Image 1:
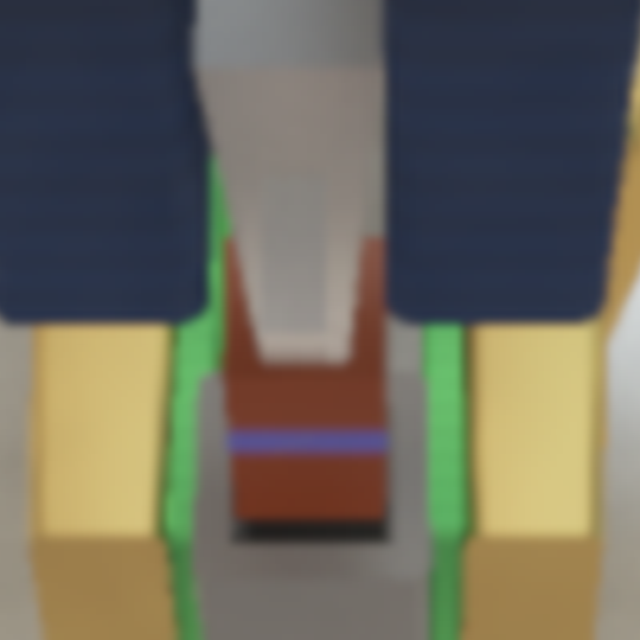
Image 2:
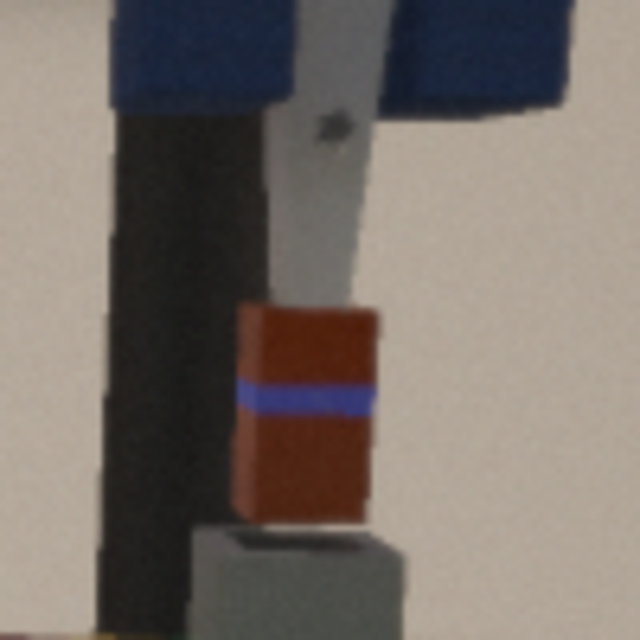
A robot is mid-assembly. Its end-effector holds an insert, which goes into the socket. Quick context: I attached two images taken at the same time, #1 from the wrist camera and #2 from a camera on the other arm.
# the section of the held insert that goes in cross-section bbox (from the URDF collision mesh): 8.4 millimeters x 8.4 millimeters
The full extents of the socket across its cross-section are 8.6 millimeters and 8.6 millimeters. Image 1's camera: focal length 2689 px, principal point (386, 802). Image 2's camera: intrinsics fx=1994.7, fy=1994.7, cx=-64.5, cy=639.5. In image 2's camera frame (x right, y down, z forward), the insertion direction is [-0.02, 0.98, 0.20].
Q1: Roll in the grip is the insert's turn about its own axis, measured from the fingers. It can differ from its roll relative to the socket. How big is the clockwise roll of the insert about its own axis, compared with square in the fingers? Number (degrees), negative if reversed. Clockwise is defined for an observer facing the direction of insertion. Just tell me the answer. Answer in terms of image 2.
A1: 0
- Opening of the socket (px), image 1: (312, 473)
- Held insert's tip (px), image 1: (311, 457)
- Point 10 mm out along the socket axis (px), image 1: (307, 380)
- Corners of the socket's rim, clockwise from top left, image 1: (238, 407), (387, 407), (388, 540), (234, 540)
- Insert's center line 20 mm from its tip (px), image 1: (303, 253)
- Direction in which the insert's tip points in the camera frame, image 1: [-0.01, 0.39, 0.92]
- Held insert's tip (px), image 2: (297, 517)
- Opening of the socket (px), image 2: (296, 542)
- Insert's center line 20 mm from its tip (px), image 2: (312, 238)
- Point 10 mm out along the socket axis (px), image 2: (304, 405)
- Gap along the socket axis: 1.8 mm
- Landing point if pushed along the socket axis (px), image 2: (296, 542)
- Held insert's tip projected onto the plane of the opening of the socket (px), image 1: (312, 473)
